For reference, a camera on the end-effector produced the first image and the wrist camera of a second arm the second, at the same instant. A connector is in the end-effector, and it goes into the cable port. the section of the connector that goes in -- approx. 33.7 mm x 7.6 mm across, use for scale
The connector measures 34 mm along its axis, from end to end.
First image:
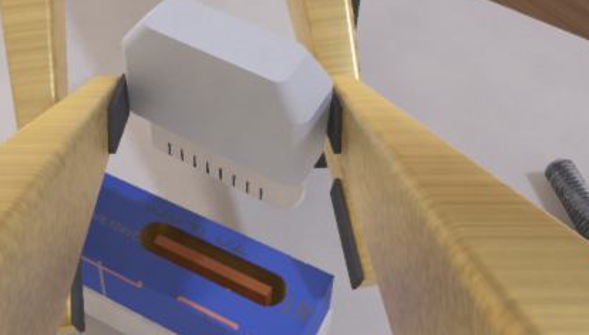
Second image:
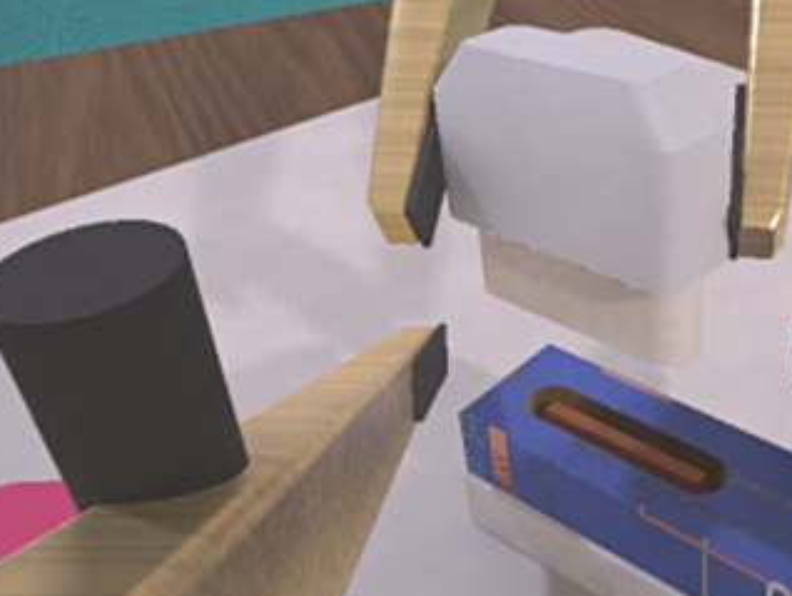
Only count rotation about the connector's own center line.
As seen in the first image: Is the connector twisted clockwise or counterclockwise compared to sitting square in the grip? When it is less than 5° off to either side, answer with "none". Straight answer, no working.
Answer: Clockwise
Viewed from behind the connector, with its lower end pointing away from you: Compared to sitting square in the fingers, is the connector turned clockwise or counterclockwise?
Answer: Clockwise
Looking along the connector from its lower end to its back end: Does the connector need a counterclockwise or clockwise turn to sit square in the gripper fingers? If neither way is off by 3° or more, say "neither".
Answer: Clockwise
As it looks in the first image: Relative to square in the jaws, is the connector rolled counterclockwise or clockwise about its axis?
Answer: Clockwise
